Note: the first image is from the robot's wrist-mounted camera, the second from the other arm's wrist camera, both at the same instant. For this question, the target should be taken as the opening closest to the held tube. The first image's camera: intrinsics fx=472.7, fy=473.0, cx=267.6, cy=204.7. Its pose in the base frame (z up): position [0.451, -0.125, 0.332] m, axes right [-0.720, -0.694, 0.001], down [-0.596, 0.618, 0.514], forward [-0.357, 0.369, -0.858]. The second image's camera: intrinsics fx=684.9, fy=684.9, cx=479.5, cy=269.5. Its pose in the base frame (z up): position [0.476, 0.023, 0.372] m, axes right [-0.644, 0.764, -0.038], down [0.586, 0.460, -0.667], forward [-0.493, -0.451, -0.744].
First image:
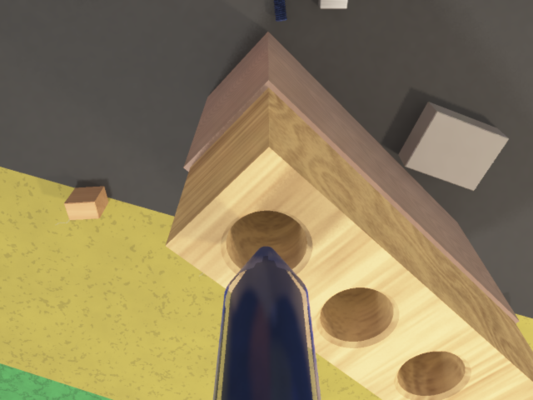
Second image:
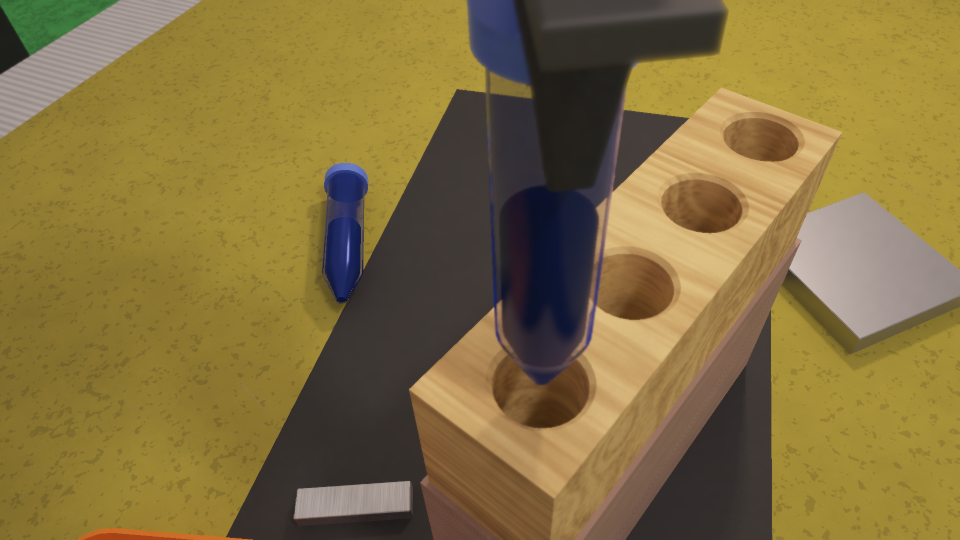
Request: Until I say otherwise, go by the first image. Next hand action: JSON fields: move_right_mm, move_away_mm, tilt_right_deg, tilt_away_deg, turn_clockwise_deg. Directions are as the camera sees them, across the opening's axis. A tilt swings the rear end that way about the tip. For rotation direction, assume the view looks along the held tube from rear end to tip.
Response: {"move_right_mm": 0.2, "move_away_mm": 0.0, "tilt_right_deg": 0, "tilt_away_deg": 0, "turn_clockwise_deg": 0}
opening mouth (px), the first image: (266, 248)
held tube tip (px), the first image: (266, 253)
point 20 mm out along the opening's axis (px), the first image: (266, 281)
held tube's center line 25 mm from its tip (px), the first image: (266, 298)
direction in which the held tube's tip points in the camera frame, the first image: [-0.01, -0.51, 0.86]
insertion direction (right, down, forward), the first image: [0.00, -0.51, 0.86]
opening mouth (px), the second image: (540, 381)
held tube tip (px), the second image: (541, 375)
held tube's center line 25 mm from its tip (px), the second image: (543, 328)
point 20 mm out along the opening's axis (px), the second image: (542, 345)
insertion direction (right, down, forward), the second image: [0.04, 0.67, 0.74]
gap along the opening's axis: 3.7 mm
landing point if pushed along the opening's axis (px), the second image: (540, 381)
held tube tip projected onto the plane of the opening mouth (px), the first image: (266, 248)
